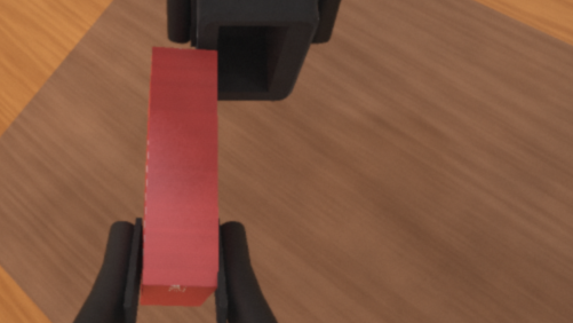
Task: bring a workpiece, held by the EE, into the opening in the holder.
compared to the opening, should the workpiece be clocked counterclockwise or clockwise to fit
counterclockwise
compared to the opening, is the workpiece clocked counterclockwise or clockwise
clockwise
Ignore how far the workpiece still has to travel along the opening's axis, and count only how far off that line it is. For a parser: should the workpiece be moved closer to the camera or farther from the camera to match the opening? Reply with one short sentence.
It should be moved closer to the camera.
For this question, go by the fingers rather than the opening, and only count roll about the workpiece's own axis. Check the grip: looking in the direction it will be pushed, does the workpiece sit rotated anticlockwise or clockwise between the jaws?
It sits rotated clockwise between the jaws.
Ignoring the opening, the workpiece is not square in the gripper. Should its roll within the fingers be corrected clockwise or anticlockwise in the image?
Anticlockwise
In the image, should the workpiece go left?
No
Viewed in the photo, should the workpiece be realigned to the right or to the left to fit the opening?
Right
